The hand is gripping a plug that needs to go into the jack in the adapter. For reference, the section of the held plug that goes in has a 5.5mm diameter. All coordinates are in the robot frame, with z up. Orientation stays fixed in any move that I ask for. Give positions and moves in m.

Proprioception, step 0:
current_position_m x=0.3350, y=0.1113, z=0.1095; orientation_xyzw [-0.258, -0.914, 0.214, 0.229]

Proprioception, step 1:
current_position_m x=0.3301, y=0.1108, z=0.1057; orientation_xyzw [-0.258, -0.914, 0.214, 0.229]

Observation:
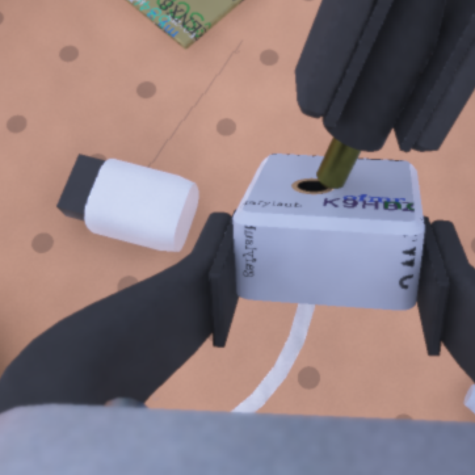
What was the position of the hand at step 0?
x=0.3350, y=0.1113, z=0.1095

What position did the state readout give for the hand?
x=0.3301, y=0.1108, z=0.1057
